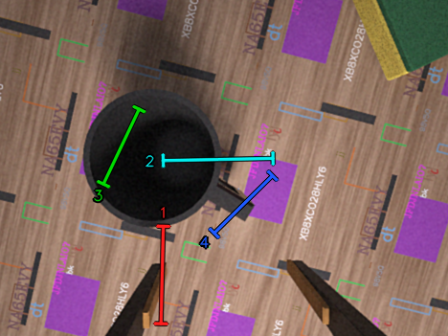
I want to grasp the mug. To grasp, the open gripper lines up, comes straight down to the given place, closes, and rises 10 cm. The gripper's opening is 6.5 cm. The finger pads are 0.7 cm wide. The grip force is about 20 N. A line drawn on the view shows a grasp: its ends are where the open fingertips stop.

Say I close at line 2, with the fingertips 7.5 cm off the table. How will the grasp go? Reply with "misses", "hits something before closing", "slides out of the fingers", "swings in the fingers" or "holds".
holds
